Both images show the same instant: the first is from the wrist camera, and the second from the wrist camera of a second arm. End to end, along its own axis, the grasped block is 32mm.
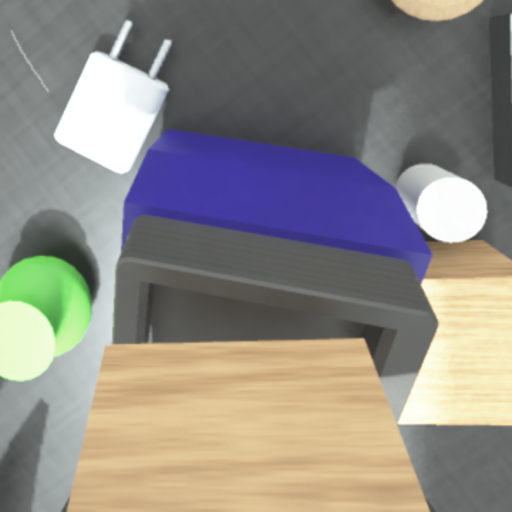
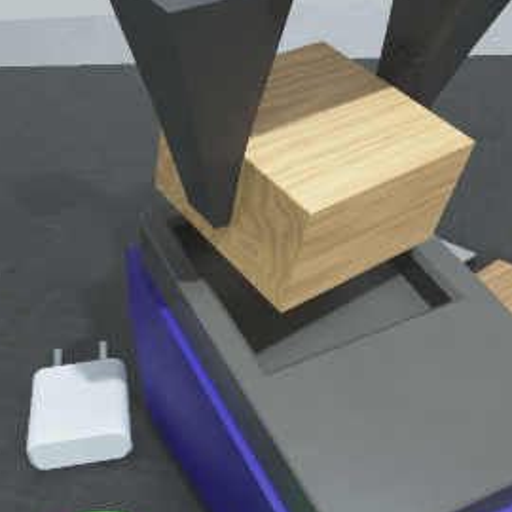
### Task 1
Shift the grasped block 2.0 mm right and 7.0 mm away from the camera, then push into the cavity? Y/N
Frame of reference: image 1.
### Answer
No. Tilt the grasped block's back end 5.8° left, pivoting on its leading end. Turn it 10.4° clockwise, as seen from its back end. Then make that move, and push it straight in.

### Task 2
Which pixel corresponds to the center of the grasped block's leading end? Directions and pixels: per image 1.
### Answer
(237, 424)

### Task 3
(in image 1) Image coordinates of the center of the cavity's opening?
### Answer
(246, 391)

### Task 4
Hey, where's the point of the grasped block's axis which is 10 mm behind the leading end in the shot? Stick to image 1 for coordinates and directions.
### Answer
(240, 475)

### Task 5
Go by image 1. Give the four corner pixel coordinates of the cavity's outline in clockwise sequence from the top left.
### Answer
(147, 288), (386, 334), (333, 481), (134, 436)

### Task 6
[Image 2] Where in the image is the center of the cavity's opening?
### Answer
(306, 257)

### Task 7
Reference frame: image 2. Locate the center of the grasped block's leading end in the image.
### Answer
(290, 212)

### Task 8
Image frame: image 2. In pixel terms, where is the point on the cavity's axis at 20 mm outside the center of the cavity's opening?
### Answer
(316, 205)

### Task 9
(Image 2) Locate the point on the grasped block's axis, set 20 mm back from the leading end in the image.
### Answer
(306, 153)

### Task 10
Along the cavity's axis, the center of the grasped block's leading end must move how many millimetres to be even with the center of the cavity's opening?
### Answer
12.8 mm

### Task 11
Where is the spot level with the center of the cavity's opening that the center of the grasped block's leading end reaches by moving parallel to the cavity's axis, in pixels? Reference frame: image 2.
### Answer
(285, 245)

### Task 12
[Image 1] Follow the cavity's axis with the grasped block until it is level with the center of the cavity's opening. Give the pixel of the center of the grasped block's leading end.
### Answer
(238, 371)

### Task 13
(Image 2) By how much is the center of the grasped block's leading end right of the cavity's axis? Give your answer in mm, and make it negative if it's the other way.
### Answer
-6.4

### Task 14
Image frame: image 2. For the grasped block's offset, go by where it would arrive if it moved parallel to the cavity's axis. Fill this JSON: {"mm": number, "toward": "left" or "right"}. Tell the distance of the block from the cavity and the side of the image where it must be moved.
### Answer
{"mm": 6.4, "toward": "right"}
